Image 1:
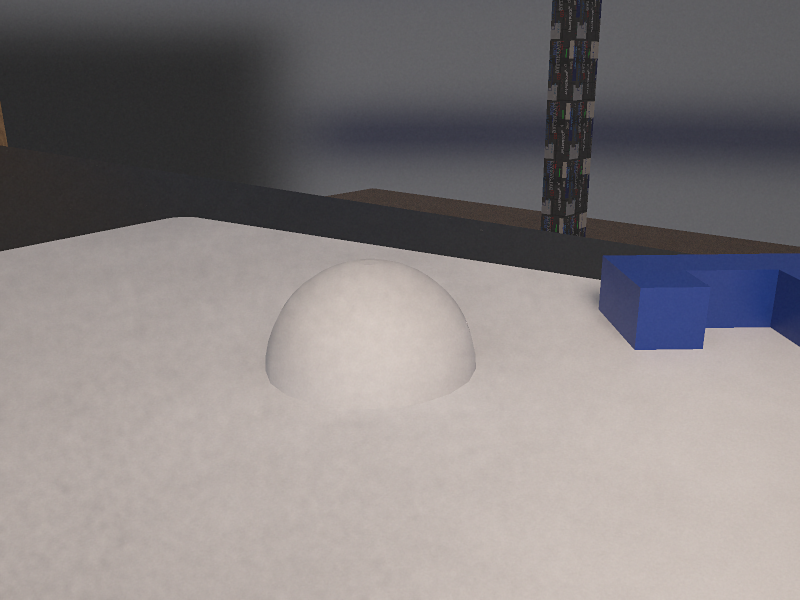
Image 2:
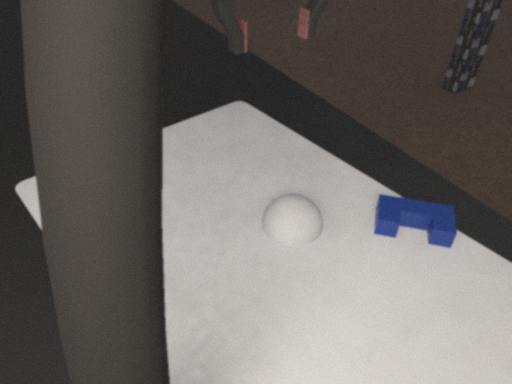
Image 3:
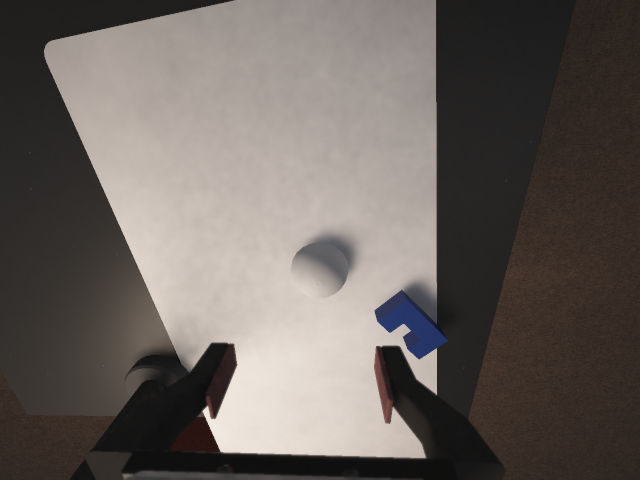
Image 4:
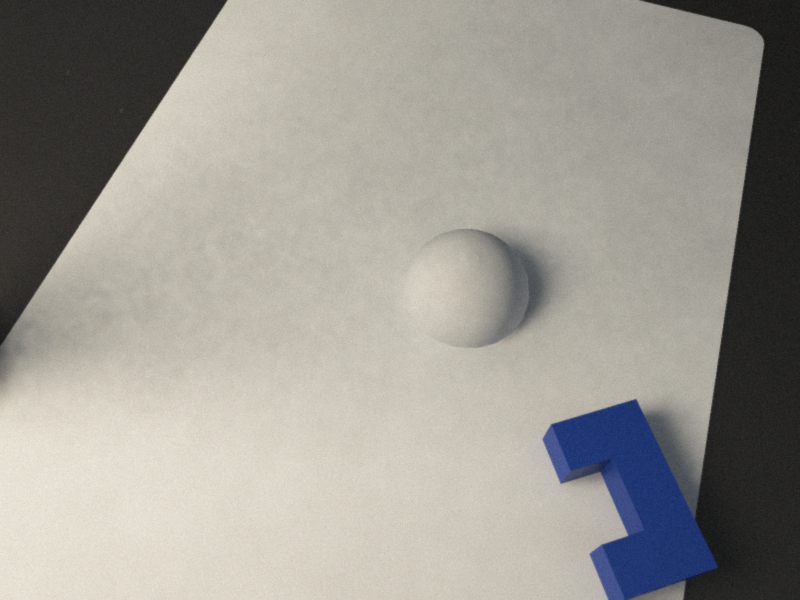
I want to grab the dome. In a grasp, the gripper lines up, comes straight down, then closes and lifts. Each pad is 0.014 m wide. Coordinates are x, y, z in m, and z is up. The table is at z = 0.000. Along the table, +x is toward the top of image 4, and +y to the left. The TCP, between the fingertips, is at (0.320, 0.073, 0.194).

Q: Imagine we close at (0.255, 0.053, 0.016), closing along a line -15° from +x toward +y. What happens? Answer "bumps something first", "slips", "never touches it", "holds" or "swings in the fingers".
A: never touches it
